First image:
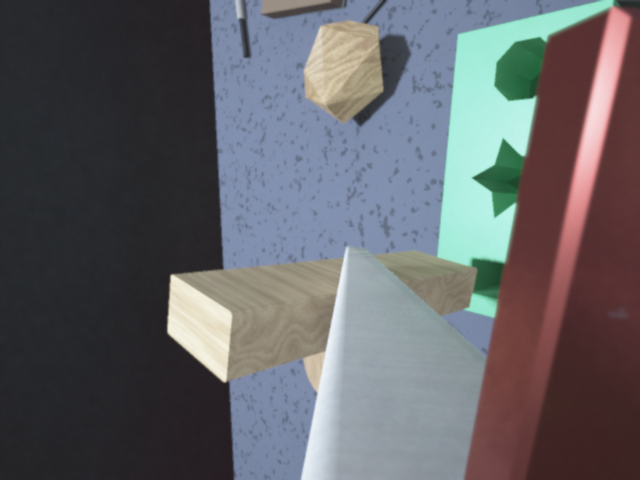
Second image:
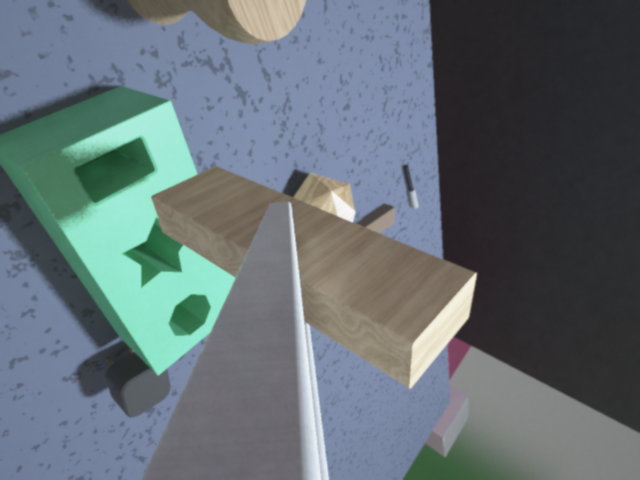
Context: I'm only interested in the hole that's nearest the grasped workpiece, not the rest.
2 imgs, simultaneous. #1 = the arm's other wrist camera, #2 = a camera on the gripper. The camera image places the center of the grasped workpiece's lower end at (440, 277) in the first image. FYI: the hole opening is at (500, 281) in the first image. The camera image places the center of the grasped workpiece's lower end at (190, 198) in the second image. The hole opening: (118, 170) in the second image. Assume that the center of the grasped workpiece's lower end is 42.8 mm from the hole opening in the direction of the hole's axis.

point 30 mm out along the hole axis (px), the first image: (470, 289)
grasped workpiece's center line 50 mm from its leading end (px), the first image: (364, 292)
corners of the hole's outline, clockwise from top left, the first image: (471, 258), (536, 269), (532, 307), (467, 292)
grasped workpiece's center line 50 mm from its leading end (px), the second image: (273, 241)
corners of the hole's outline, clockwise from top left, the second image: (74, 169), (142, 136), (157, 171), (94, 205)
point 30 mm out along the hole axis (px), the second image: (153, 189)
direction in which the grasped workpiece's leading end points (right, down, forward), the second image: [-0.74, -0.35, 0.57]
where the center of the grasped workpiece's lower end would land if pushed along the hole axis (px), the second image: (138, 171)
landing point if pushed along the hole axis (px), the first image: (485, 269)
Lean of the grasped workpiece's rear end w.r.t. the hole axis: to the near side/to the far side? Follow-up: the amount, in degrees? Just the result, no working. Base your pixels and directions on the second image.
0°
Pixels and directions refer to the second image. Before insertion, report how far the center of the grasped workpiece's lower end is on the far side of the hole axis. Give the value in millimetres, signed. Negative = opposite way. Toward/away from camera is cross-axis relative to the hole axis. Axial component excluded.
8.4
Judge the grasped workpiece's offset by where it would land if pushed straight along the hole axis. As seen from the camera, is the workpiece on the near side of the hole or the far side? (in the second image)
far
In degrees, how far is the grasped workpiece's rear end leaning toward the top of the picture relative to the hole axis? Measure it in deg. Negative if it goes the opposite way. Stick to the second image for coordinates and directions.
0
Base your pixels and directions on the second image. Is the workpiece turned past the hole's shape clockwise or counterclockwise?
clockwise
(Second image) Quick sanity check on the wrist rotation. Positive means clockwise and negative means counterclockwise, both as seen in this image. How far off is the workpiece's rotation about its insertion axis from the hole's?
5°
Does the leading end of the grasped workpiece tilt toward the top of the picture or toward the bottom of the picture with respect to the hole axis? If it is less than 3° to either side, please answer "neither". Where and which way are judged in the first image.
neither
